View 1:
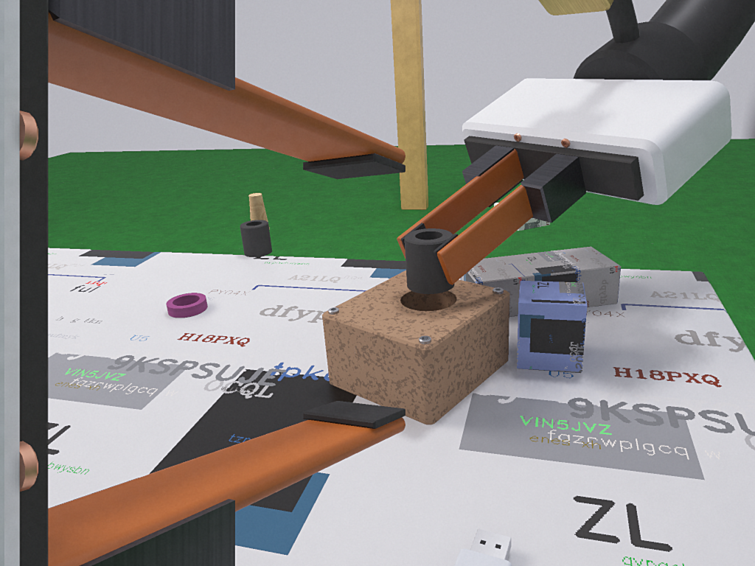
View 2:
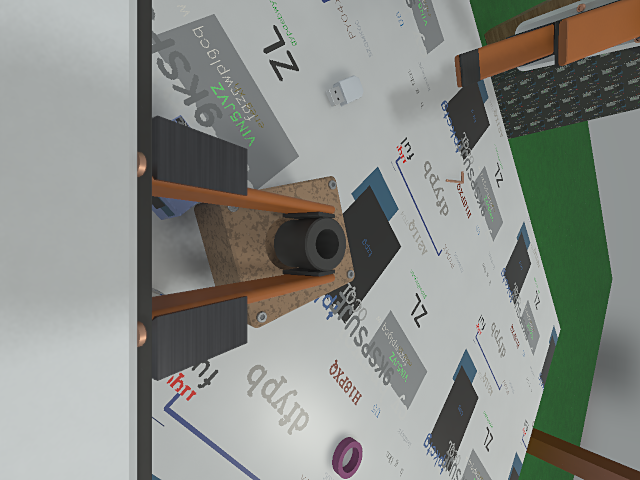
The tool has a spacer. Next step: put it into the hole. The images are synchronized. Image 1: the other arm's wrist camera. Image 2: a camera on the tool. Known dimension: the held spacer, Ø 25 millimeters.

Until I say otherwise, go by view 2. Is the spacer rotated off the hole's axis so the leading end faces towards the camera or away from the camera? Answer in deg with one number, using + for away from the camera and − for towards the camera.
-0.1

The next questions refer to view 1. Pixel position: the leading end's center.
(430, 284)

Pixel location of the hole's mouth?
(428, 299)

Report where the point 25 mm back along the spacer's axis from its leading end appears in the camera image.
(429, 239)

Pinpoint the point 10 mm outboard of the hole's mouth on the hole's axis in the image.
(427, 281)

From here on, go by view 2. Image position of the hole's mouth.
(289, 243)

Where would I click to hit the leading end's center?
(294, 243)

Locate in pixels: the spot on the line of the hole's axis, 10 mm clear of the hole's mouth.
(299, 243)

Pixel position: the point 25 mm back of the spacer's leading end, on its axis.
(324, 243)

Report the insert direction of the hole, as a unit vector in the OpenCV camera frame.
[-0.63, 0.00, 0.78]

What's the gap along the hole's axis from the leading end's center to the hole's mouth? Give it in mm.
7.8 mm

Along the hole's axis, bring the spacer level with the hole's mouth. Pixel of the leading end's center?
(286, 243)

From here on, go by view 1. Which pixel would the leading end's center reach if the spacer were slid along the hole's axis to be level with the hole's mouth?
(431, 298)
